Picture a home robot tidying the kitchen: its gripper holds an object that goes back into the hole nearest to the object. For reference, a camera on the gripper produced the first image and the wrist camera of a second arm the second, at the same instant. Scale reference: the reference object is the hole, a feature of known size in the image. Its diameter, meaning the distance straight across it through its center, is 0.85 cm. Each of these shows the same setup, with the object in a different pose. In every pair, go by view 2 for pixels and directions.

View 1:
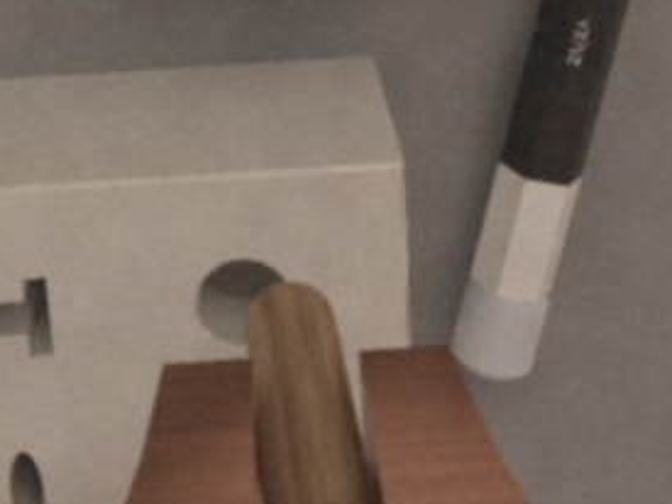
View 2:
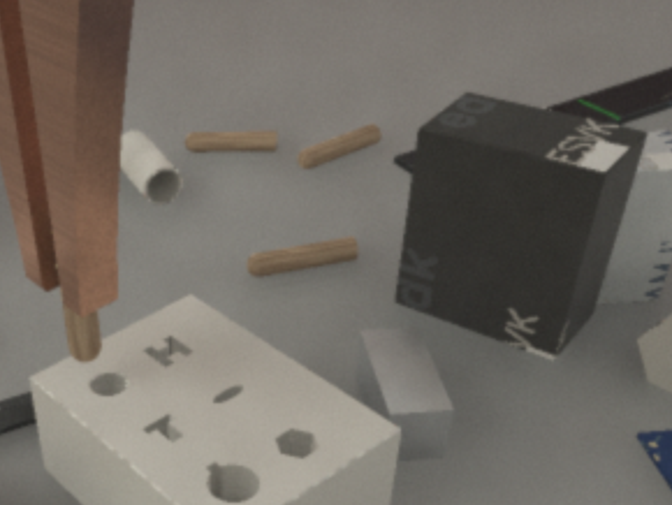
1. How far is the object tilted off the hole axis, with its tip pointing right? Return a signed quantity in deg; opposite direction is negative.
0
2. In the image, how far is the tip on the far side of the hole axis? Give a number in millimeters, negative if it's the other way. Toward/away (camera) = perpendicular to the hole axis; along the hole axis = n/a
+2
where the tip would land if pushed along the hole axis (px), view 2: (89, 380)
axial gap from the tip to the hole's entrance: 7 mm

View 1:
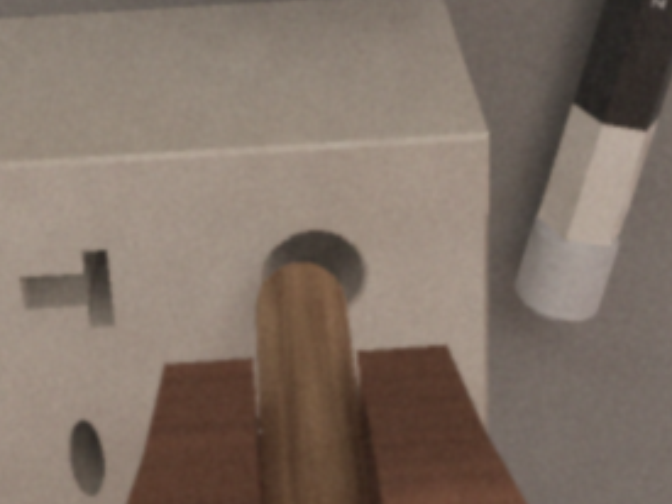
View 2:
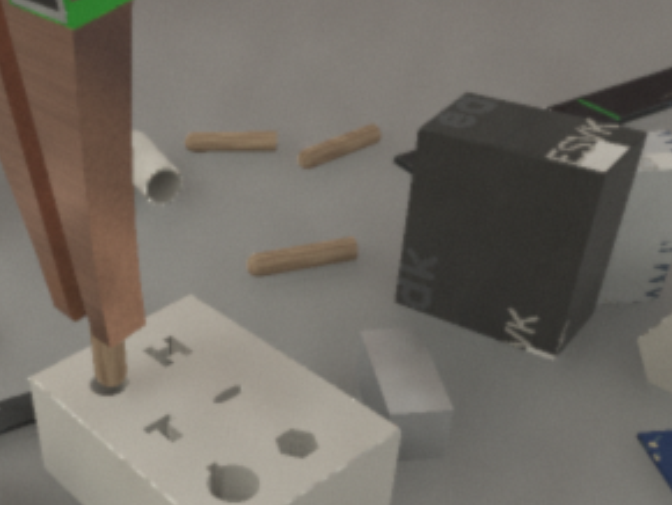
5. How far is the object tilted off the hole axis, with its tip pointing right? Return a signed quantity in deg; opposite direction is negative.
0
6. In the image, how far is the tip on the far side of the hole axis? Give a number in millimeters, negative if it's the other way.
-1
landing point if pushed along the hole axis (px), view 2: (112, 386)
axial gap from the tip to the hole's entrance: 1 mm

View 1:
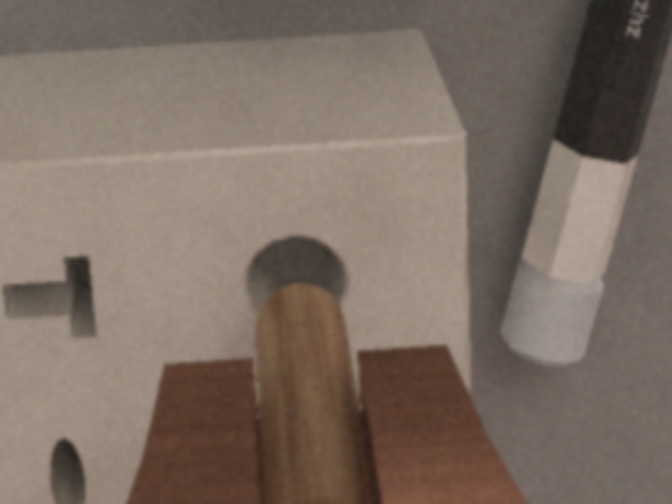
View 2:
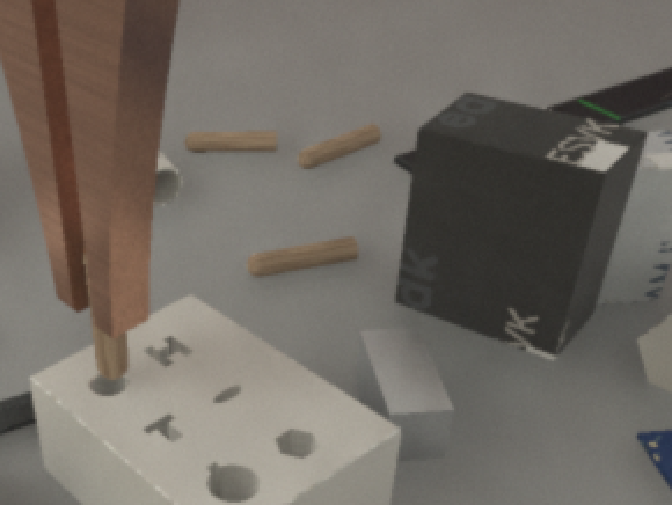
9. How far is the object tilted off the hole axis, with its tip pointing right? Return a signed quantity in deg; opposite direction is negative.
0
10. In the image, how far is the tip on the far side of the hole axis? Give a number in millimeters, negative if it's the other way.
+1
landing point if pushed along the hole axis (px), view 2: (114, 379)
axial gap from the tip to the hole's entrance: 1 mm
